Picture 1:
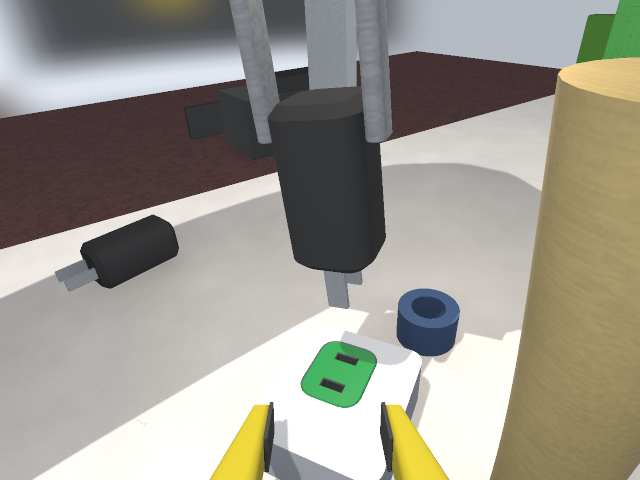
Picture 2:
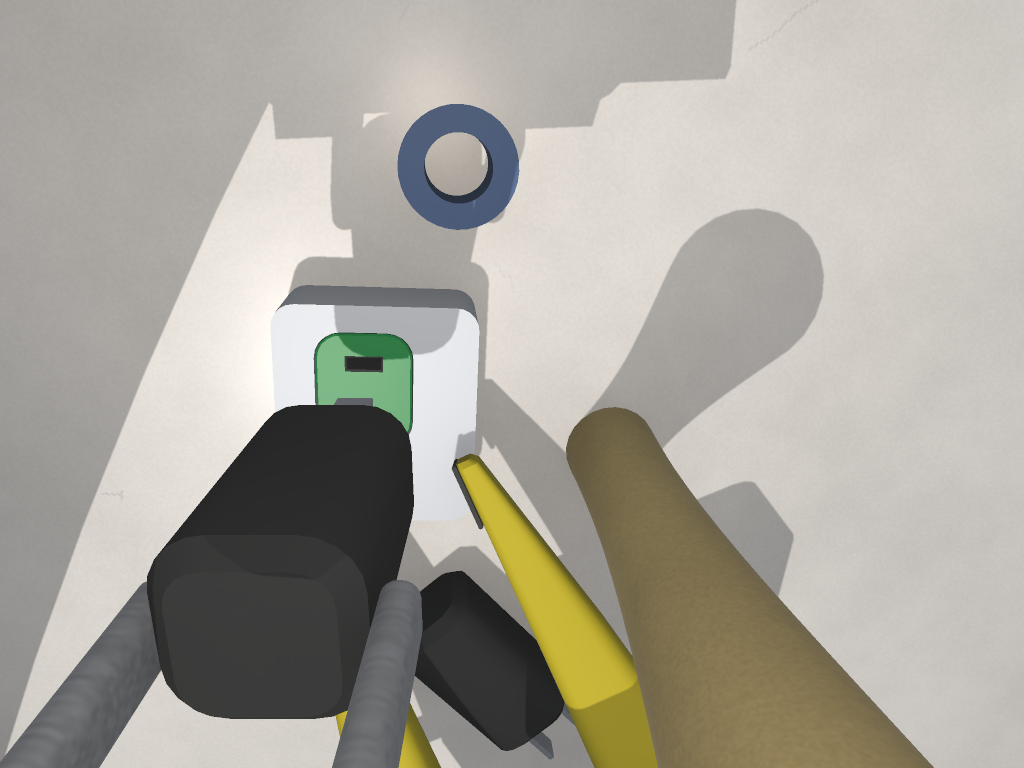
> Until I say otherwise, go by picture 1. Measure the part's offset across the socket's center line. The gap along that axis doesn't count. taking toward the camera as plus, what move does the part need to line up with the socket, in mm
+3 mm

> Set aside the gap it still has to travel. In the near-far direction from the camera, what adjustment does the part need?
Move it nearer the camera.

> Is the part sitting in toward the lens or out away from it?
out

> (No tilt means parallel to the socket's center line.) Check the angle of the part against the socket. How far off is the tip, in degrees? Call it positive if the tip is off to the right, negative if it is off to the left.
+5°

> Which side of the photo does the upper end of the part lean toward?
The left.

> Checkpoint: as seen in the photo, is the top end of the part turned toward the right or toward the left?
left

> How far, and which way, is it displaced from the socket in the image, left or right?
3 mm right

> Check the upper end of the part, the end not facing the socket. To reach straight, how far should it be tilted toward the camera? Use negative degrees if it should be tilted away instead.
2°

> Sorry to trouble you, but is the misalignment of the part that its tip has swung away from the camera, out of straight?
No

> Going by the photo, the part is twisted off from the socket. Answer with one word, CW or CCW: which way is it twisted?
CCW
